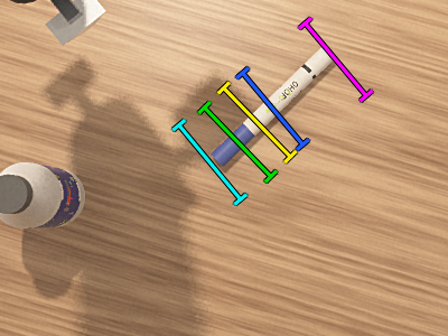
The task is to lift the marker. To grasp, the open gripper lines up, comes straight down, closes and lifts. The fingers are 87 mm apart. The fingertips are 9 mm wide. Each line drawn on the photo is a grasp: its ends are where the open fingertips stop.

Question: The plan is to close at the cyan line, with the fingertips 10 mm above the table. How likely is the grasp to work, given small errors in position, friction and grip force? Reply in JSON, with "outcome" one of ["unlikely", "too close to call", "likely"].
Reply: {"outcome": "unlikely"}
